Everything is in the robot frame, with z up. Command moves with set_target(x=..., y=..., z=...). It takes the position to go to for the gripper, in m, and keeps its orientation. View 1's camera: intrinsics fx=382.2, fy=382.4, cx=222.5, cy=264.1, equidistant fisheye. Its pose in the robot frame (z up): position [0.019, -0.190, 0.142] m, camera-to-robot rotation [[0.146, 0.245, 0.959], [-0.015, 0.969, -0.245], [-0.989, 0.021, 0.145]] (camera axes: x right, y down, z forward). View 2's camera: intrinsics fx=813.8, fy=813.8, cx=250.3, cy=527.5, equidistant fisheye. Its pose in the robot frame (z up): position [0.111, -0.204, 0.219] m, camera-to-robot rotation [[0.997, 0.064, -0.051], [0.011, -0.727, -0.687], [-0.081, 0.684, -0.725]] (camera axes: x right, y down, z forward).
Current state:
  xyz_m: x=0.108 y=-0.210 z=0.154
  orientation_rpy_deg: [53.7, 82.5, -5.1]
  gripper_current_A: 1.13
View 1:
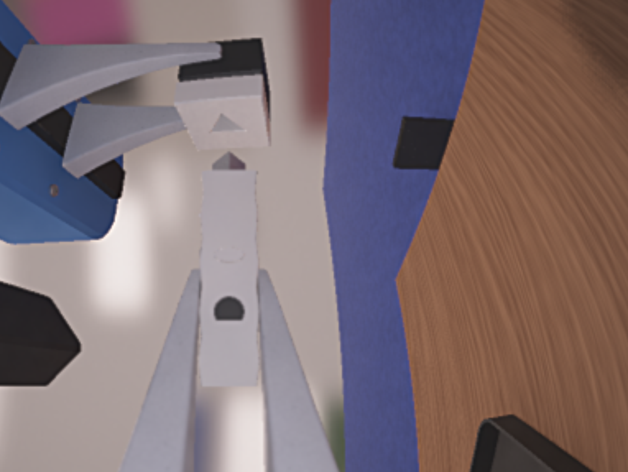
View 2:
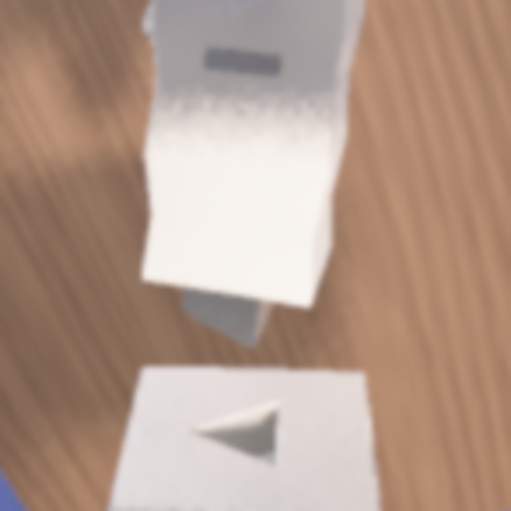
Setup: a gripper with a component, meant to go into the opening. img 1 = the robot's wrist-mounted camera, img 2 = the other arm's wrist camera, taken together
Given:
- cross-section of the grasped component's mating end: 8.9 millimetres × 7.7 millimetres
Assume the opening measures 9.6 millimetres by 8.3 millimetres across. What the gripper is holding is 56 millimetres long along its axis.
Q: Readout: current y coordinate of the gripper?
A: -0.210
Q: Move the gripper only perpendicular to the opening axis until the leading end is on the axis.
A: set_target(x=0.109, y=-0.210, z=0.156)
